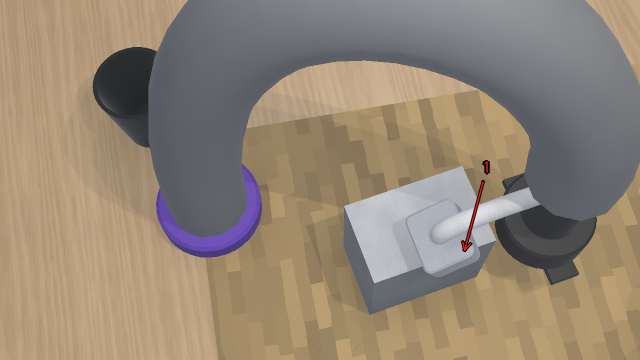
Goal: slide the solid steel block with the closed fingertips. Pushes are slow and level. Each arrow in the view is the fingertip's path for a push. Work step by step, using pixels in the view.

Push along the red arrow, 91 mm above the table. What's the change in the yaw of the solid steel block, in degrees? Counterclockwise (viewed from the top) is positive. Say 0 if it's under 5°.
Center of mass: (414, 243)
Path: (483, 181) to (464, 250)
Looking along the push, its line passes 37 mm left of the center of mass.
Pushing on the left turns it clockwise.
Answer: -25
